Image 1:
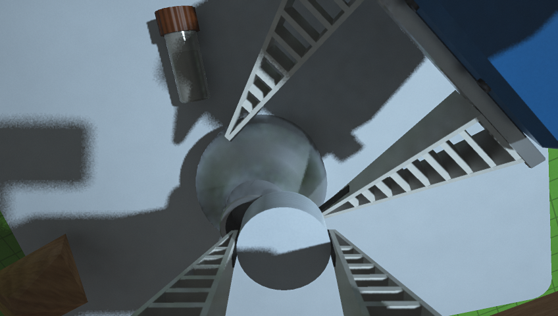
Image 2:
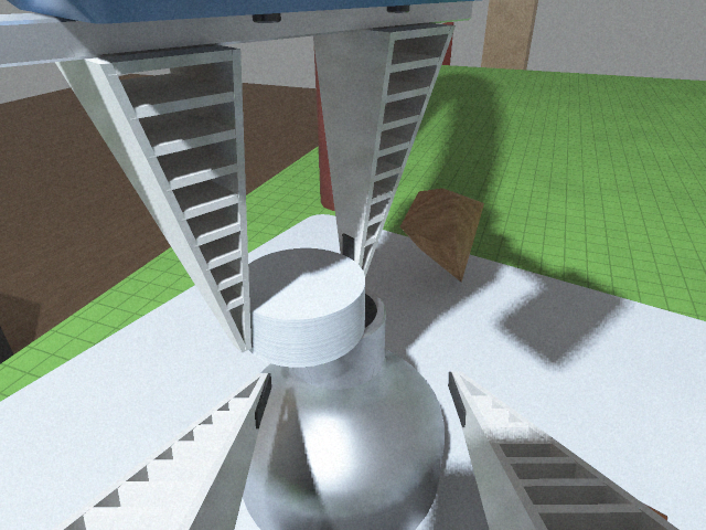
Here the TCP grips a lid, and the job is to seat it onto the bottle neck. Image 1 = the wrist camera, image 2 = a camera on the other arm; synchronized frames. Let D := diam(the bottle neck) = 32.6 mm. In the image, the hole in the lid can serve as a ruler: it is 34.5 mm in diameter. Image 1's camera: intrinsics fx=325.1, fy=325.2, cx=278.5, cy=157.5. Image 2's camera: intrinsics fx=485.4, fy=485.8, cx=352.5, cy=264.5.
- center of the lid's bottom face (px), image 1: (283, 229)
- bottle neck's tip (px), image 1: (254, 228)
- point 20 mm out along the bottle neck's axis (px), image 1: (250, 253)
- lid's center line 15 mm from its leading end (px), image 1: (283, 248)
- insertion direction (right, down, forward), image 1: [0.01, -0.29, 0.96]
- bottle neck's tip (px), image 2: (336, 309)
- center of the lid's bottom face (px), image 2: (303, 325)
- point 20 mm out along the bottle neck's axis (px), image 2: (335, 256)
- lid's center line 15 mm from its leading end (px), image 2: (300, 285)
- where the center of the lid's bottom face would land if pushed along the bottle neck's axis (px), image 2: (303, 325)
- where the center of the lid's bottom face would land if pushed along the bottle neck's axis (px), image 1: (283, 229)

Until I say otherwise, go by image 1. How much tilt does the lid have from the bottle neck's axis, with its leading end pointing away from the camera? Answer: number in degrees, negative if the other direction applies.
0.0

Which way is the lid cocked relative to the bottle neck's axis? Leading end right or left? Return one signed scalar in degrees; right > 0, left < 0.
0.0

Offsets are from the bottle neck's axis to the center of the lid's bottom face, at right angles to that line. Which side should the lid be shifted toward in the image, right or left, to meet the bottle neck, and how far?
Left, 13.1 mm

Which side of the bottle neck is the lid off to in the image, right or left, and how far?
Right, 13.1 mm

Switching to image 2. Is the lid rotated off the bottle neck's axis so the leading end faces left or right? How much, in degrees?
0.0°

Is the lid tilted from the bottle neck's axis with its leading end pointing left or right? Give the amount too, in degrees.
0.0°
